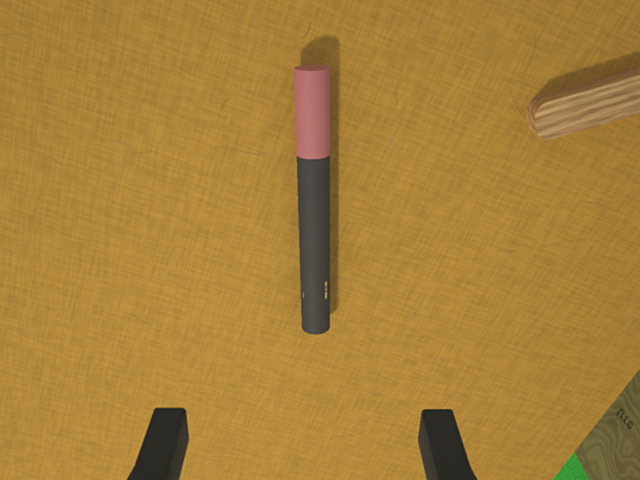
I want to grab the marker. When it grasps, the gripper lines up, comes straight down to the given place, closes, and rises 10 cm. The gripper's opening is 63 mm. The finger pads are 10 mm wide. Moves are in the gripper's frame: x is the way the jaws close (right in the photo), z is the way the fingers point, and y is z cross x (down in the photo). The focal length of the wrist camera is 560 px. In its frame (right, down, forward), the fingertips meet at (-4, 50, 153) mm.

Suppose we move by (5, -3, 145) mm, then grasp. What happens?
It's held firmly, and lifts cleanly.

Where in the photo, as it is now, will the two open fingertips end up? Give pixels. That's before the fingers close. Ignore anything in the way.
(253, 205) and (379, 206)

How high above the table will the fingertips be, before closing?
8 mm

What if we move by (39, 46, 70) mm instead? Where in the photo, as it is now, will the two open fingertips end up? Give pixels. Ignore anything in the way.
(322, 383) and (471, 384)

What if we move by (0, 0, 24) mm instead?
(203, 365) and (405, 367)
